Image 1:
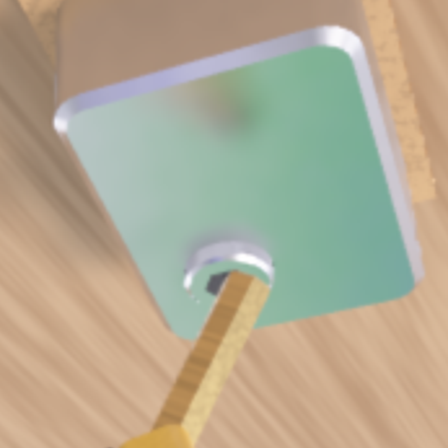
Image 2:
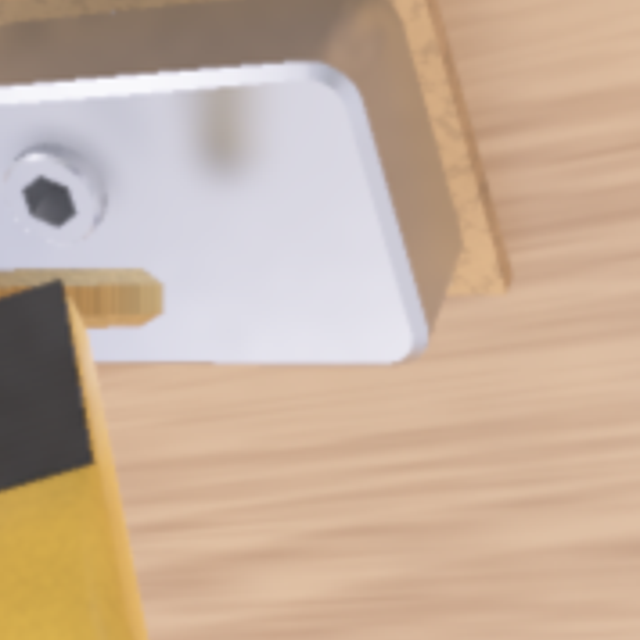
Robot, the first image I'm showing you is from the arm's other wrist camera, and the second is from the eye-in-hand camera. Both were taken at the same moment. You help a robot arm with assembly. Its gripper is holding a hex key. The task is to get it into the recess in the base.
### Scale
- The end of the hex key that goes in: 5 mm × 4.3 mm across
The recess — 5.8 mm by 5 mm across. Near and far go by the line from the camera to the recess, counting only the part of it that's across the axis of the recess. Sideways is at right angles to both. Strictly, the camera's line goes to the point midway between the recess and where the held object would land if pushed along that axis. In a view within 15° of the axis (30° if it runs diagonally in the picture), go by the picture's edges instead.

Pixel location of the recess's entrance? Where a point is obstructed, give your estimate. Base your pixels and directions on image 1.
(229, 284)
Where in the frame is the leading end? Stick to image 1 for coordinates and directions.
(249, 281)
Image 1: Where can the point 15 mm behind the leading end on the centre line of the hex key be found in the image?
(185, 410)
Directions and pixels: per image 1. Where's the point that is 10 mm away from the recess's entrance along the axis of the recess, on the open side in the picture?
(235, 357)
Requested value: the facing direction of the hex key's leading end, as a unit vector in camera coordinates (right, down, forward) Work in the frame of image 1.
[0.46, -0.87, 0.18]
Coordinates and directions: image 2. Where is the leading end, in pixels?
(144, 296)
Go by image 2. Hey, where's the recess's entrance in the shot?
(49, 201)
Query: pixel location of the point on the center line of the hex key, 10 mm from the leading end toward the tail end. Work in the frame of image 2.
(78, 298)
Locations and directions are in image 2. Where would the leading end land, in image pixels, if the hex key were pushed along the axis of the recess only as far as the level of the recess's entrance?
(177, 241)
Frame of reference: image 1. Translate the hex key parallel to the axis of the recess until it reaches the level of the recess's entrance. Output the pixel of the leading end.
(243, 212)
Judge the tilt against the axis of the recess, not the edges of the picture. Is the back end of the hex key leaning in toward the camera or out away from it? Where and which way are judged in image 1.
away
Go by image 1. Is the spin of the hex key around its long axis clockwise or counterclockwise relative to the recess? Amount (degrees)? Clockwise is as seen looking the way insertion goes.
Clockwise, 1.9 degrees
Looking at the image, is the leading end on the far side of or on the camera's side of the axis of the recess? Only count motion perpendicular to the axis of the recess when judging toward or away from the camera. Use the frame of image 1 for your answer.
Camera's side
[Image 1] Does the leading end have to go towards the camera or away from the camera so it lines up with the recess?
Away
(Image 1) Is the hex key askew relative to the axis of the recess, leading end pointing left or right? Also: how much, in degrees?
Right, 29.0 degrees
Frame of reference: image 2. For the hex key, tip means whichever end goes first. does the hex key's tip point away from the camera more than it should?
yes
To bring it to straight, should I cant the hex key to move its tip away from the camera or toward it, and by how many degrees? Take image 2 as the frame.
Tip toward the camera, 18.5°
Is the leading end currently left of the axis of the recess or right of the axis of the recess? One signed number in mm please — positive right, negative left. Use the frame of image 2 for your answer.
11.6
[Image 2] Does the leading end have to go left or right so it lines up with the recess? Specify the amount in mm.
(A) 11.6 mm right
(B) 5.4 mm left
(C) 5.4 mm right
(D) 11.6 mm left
D
